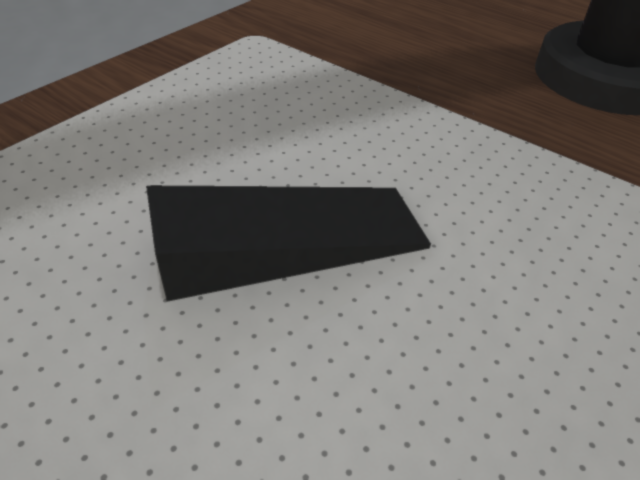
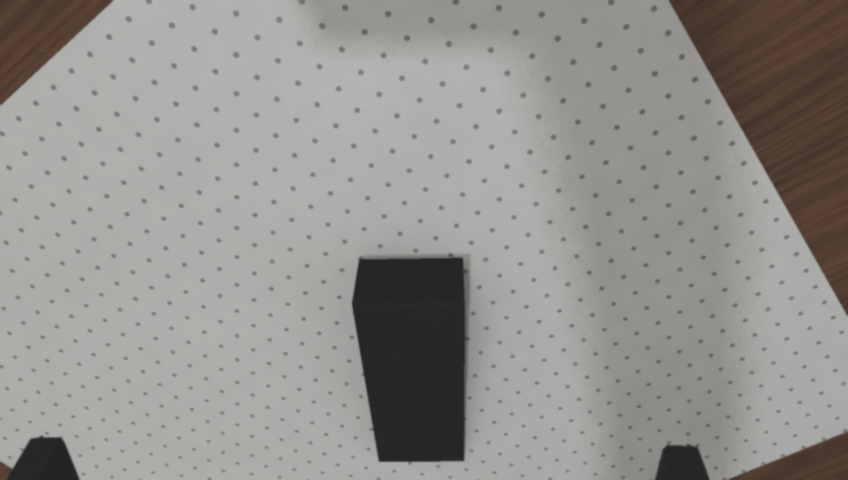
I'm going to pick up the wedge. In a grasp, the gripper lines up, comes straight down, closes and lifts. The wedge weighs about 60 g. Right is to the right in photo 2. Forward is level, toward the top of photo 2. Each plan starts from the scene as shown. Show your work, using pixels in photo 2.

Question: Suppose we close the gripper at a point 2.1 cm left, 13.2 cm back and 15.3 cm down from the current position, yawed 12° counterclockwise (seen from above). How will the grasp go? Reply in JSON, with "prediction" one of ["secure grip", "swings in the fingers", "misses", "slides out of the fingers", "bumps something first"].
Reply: Open fingertips: (270, 389) and (454, 361)
Their height above the table: 0.9 cm
Way in: a finger hits the wedge at (460, 364).
Answer: {"prediction": "bumps something first"}

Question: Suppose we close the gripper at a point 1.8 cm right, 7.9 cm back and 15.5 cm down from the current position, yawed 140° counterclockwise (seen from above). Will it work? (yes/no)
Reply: Open fingertips: (376, 212) and (534, 323)
Their height above the table: 0.7 cm
Way in: clear.
The fingers overlap it by 2.0 cm from their tips.
They meet a corner or a slope.
That's too steep for friction to hold.
Answer: no
